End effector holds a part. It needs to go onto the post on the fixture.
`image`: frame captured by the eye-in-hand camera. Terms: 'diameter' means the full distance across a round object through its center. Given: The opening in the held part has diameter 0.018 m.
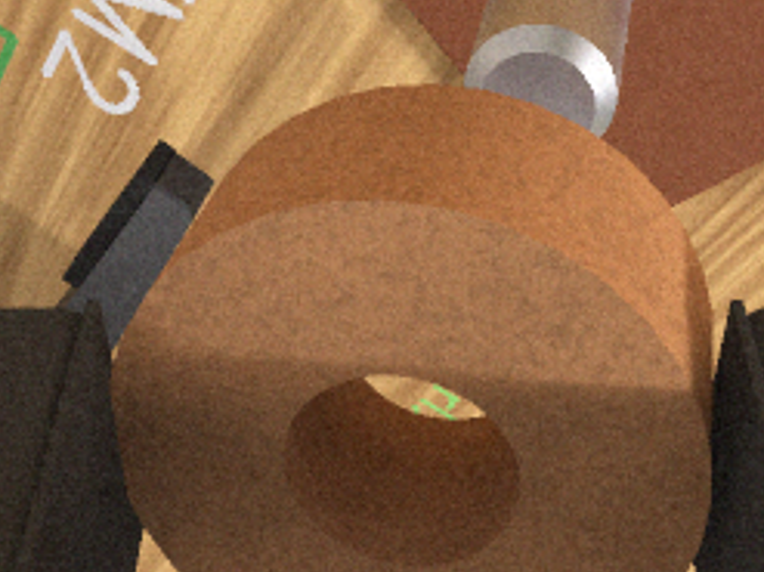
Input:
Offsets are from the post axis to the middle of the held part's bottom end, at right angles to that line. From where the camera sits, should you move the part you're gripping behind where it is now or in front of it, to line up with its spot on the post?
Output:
In front

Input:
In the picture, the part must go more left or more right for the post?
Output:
More right

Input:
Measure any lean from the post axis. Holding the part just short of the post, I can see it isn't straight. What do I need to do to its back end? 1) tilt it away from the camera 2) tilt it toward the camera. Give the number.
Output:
1

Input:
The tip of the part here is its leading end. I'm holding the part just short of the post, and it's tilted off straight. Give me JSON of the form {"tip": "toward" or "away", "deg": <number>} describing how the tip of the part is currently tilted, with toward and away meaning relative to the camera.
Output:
{"tip": "away", "deg": 8}

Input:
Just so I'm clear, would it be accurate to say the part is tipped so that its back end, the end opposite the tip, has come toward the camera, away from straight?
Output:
Yes
